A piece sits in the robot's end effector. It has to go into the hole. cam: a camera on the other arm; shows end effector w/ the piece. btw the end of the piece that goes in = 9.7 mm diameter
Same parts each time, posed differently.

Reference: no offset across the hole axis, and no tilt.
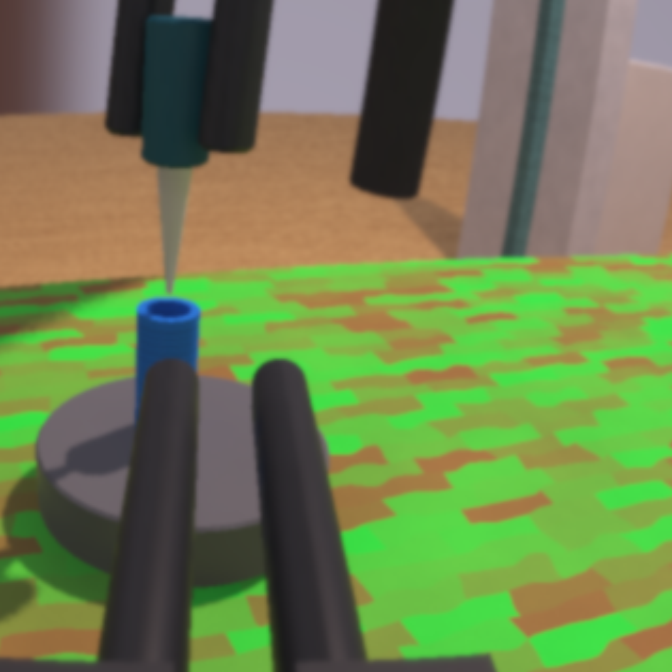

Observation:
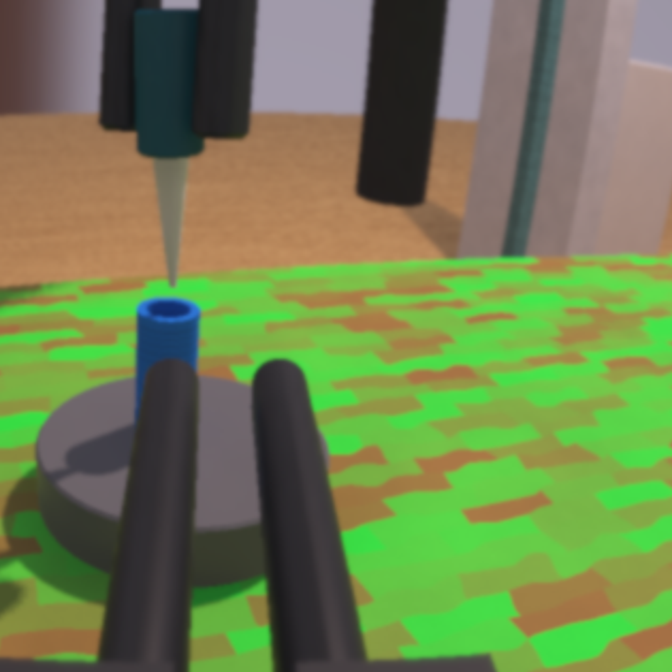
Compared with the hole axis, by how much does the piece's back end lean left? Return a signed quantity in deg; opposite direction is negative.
3

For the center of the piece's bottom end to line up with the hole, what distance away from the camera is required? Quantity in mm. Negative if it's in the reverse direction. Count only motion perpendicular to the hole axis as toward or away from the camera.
1
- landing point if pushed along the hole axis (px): (171, 311)
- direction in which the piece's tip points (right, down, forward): [0.00, 0.91, 0.42]

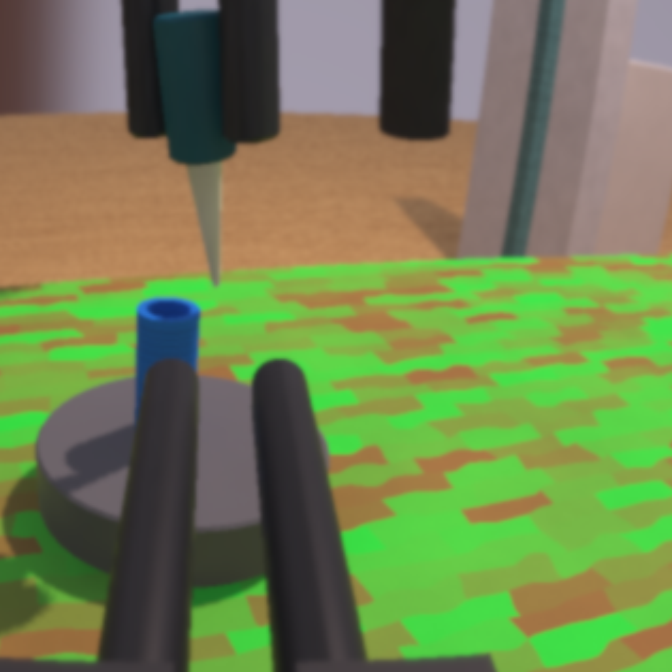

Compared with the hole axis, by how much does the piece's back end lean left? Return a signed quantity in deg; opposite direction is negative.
9

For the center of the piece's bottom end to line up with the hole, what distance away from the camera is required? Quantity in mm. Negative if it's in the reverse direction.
-2
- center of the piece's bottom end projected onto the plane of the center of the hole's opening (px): (215, 309)
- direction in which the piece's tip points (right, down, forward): [0.09, 0.86, 0.50]

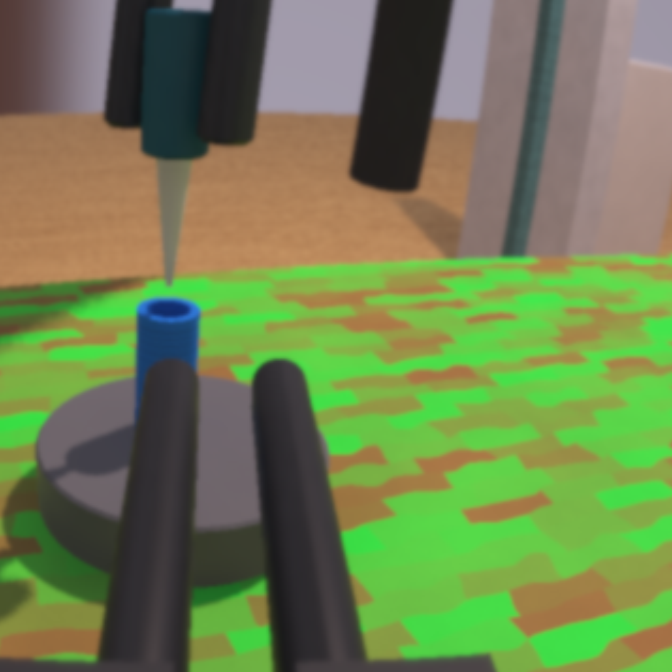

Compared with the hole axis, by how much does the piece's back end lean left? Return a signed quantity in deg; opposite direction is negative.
0

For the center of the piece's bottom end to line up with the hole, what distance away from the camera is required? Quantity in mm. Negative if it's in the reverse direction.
0
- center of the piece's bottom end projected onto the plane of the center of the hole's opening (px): (167, 309)
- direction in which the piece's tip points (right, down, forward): [-0.06, 0.89, 0.45]

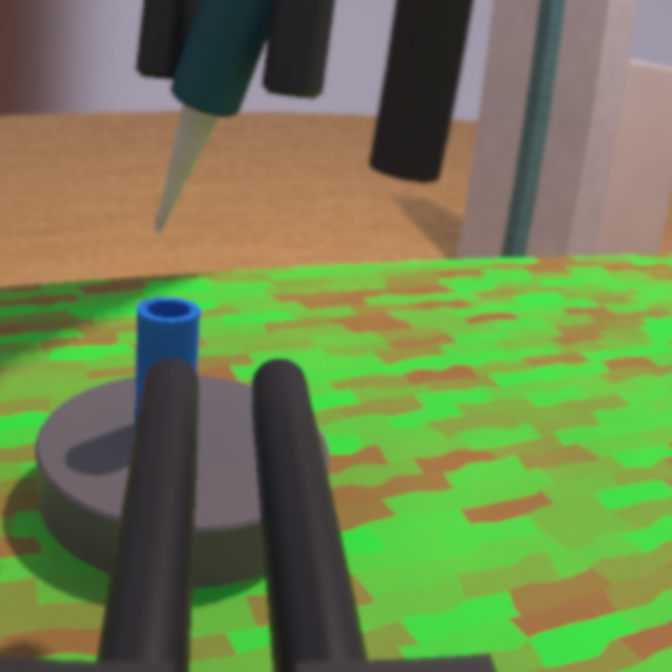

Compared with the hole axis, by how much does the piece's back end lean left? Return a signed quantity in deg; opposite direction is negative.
-16

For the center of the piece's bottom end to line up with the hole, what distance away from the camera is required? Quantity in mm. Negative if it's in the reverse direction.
5
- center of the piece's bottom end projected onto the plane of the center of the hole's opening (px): (154, 315)
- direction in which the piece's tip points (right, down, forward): [-0.33, 0.77, 0.54]
